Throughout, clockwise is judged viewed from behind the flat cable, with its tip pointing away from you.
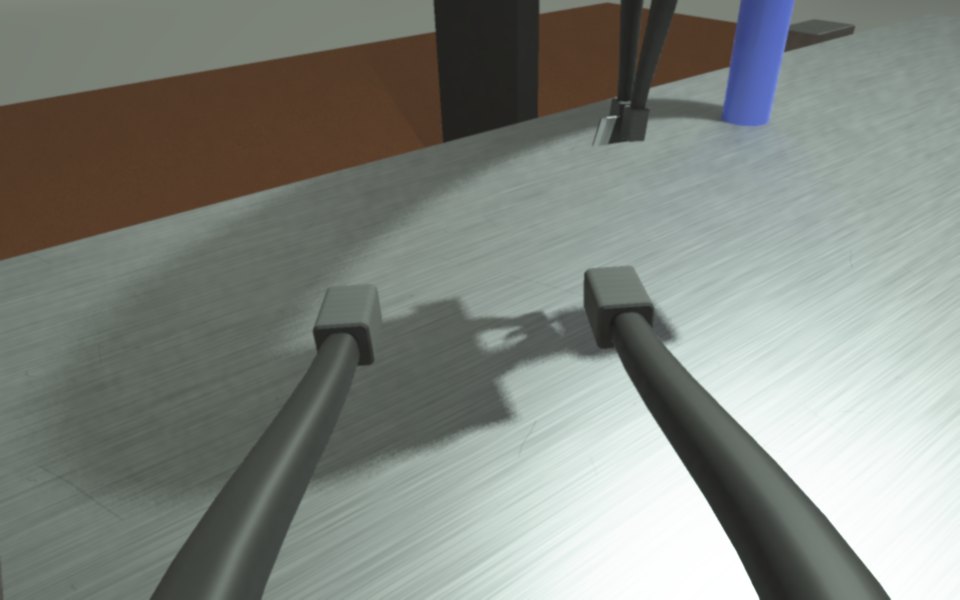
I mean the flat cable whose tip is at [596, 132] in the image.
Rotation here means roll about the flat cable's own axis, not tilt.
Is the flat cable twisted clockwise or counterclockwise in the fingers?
Counterclockwise
